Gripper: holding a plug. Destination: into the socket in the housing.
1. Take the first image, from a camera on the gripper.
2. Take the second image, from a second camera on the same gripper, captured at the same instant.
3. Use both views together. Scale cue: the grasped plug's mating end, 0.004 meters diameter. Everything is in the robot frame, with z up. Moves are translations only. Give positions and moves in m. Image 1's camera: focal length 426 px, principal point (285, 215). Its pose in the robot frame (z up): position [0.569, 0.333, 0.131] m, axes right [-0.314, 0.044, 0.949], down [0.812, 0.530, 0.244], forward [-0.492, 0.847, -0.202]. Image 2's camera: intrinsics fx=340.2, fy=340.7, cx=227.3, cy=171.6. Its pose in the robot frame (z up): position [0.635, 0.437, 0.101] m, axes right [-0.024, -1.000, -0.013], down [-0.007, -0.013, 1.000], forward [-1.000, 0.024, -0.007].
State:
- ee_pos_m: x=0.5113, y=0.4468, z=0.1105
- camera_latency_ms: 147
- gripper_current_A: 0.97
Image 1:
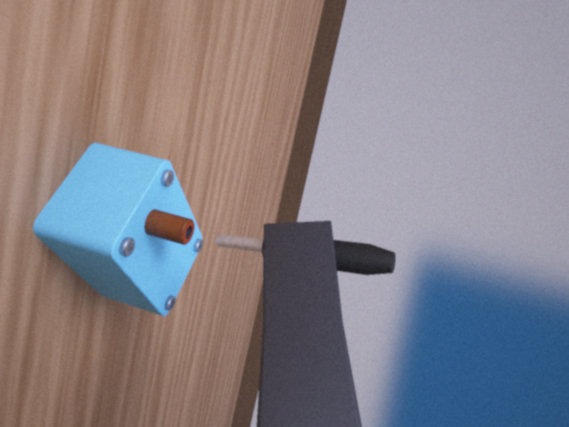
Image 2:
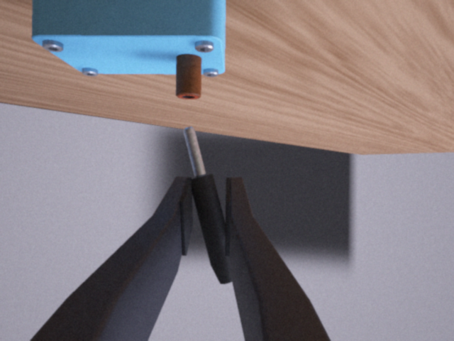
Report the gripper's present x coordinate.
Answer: 0.5113 m
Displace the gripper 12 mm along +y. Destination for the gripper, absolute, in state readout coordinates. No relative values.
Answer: x=0.5113, y=0.4588, z=0.1105
